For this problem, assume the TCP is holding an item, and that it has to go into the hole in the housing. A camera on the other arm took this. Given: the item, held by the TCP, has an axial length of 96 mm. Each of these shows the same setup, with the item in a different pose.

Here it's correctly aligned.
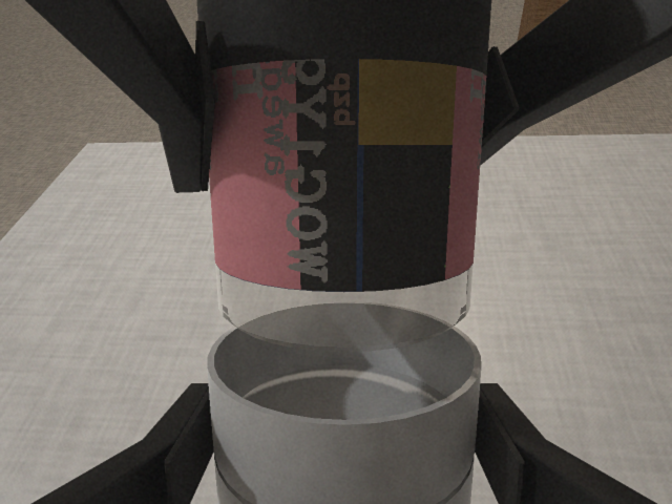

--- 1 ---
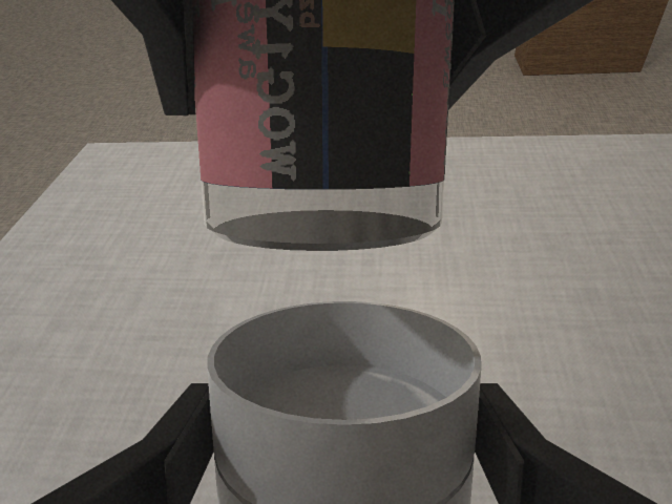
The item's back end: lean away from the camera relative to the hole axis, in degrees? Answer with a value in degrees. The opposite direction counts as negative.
0

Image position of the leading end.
(324, 225)

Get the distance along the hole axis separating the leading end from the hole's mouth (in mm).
28.9 mm

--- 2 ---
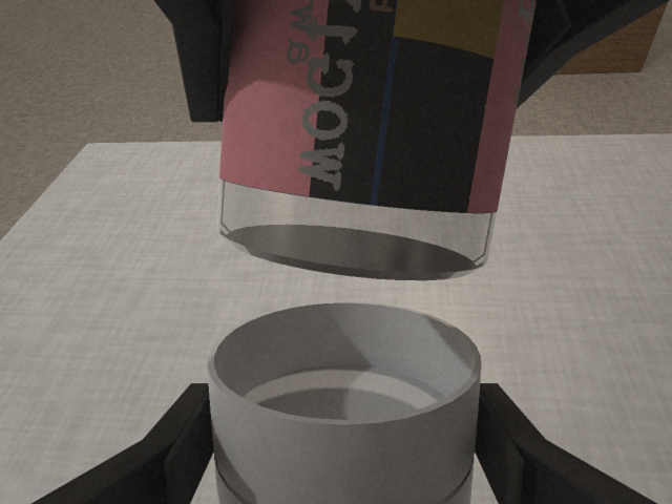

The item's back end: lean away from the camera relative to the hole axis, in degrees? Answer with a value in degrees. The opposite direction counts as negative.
2

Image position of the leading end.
(351, 246)

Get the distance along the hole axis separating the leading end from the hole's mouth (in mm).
27.0 mm

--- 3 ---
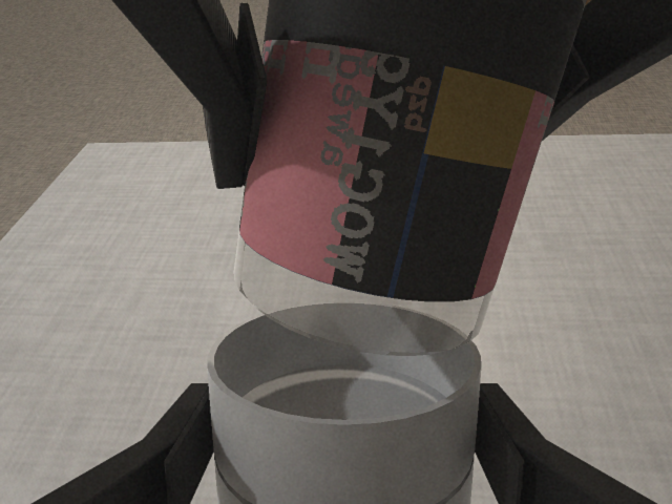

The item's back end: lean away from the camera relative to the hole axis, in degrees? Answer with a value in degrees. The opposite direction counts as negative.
-4

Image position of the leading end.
(357, 294)

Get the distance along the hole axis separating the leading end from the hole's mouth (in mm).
13.9 mm

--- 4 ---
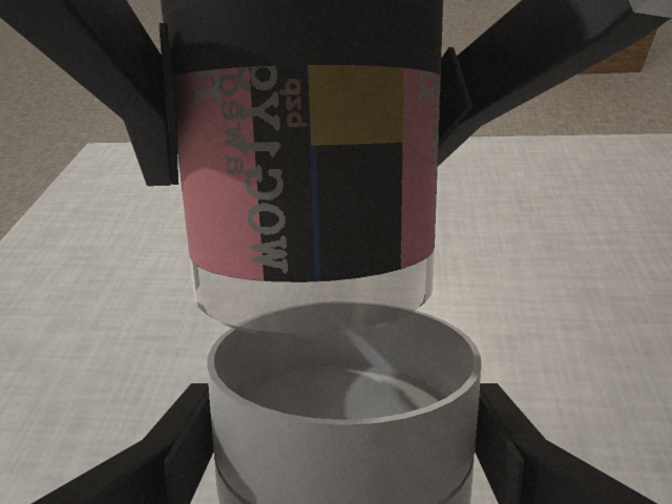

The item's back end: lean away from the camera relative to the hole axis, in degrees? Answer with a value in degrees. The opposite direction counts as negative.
-2

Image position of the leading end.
(315, 290)

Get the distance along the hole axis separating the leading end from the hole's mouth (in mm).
12.6 mm

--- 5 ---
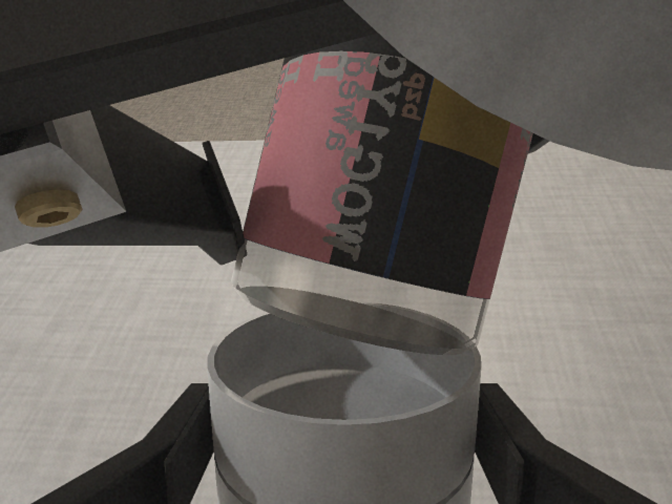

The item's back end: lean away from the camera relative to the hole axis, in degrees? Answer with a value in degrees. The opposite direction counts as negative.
12

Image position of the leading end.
(352, 315)

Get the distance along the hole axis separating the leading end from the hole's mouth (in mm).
9.0 mm
